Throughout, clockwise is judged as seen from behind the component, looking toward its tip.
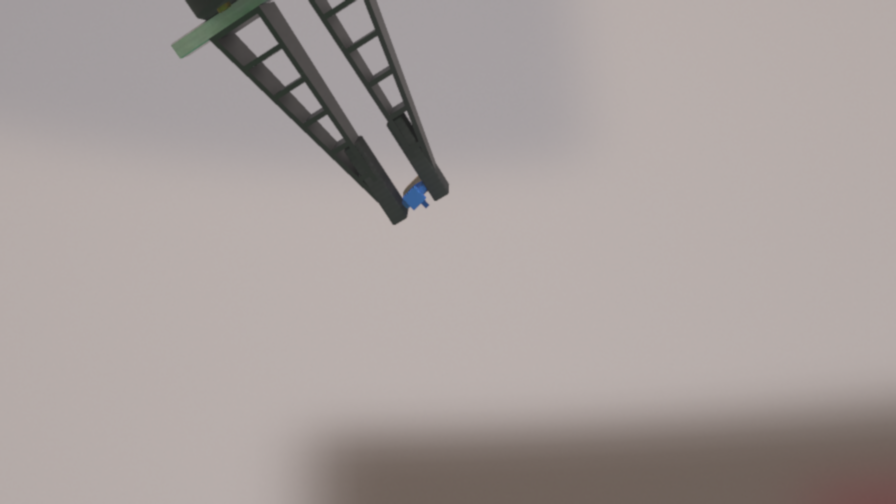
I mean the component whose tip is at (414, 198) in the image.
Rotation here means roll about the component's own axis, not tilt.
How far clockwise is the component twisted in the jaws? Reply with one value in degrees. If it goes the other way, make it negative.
13

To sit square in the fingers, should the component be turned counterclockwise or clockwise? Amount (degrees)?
counterclockwise, 13°
